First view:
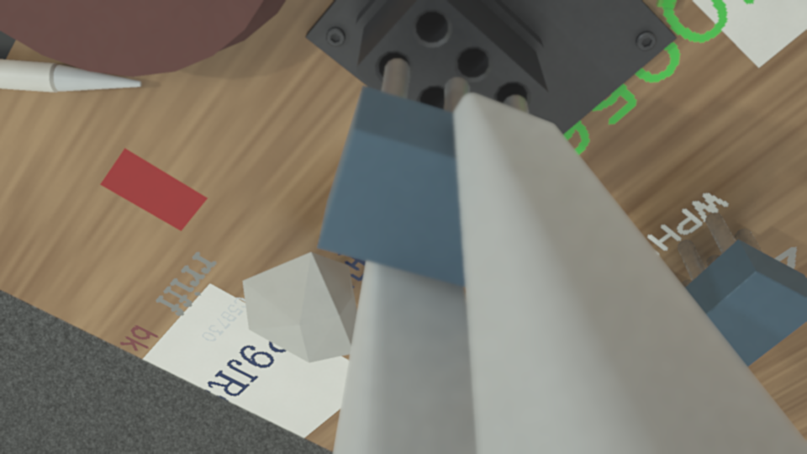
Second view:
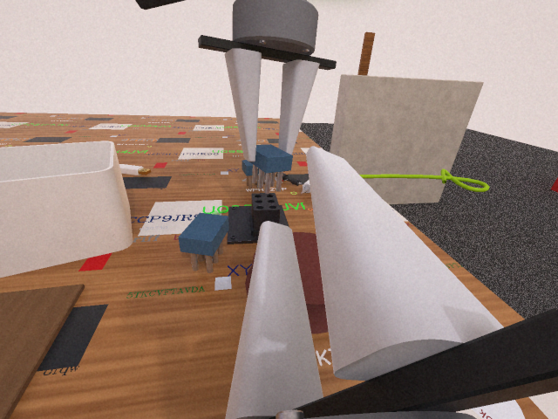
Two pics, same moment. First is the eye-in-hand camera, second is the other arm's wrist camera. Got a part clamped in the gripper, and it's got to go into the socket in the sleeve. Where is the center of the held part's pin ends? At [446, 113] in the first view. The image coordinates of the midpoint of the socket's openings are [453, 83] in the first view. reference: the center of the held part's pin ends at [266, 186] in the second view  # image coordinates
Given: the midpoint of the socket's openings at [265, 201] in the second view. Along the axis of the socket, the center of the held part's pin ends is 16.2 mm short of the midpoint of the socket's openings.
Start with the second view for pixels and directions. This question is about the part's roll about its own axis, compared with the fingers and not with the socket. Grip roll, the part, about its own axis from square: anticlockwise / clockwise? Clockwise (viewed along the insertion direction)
Anticlockwise
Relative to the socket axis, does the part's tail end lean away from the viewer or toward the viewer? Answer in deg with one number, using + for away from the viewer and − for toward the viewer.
1
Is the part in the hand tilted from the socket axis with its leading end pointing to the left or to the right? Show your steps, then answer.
Leading end at [266, 186]
30 mm back along its center line: [268, 155]
If it were straight, that would be at [266, 154]
The difference has a component of 1.9 px to the right
At about 1.14 px/mm, that's 1.9 / 1.14 = 1.7 mm
Its tail end leans asin(1.7 / 30) = 3° that way, so its leading end points to the left
So: Left
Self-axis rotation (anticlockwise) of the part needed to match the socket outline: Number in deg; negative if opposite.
-24
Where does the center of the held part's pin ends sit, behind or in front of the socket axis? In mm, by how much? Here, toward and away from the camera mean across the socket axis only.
In front, 2.5 mm
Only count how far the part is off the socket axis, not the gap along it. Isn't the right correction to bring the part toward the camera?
No
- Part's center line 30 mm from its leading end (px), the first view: [445, 207]
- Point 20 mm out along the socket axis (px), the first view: [457, 129]
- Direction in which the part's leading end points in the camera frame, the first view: [0.06, -0.64, 0.76]
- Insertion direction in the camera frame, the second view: [-0.05, 0.88, 0.47]
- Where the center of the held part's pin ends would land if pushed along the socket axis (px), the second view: [265, 202]
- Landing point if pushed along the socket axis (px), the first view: [444, 77]
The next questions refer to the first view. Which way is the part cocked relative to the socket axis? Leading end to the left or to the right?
Right
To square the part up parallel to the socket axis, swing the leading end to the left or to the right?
Left
